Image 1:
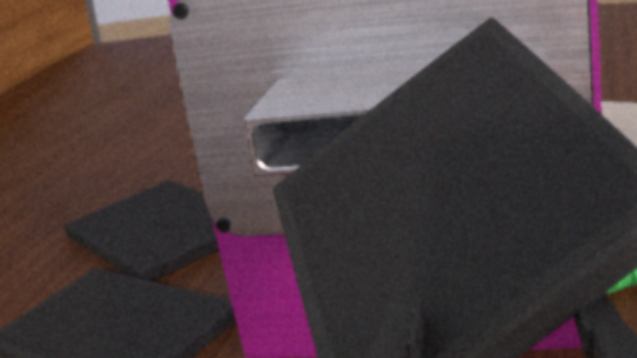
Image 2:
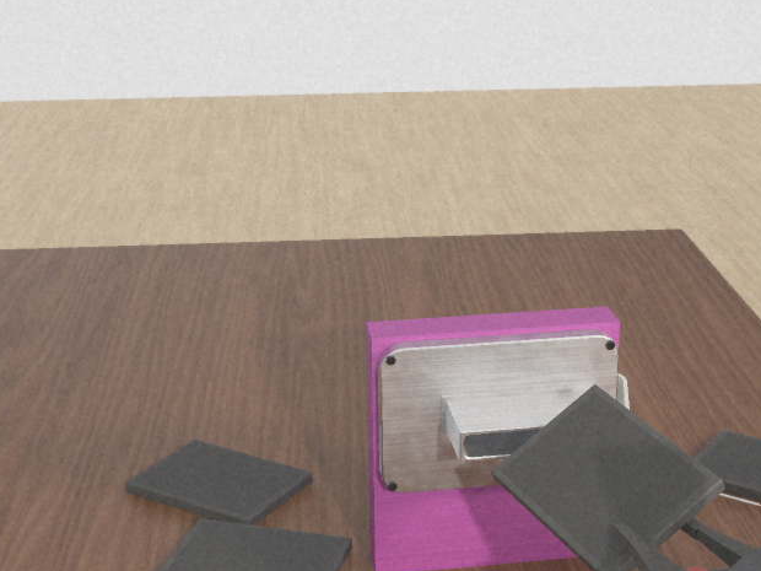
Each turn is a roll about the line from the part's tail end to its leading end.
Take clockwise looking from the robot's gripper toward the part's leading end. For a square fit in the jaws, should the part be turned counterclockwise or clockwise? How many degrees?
29° clockwise
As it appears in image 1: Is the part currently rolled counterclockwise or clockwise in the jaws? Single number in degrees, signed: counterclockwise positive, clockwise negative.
29
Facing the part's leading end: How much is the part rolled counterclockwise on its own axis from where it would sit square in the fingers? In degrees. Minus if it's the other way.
-29
